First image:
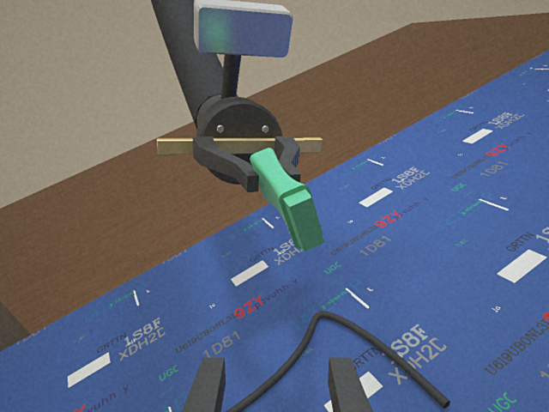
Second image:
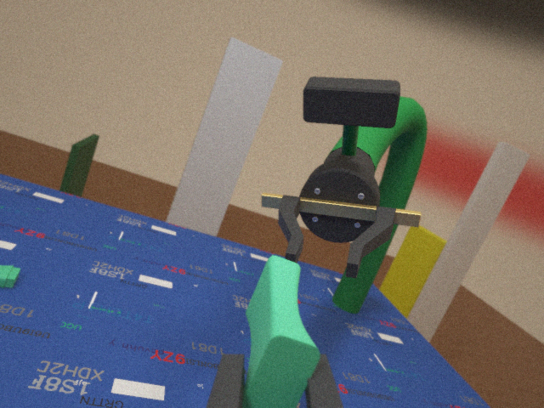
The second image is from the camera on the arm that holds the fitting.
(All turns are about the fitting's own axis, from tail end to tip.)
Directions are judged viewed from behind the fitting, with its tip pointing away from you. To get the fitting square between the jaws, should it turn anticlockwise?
yes
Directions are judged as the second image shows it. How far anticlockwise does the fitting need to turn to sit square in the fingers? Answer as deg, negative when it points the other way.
+22
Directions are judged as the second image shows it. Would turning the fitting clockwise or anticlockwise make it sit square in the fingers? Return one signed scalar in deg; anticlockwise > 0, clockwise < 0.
+22
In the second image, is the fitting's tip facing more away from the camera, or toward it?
away
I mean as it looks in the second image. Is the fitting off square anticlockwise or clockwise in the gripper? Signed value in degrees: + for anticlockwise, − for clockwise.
-22
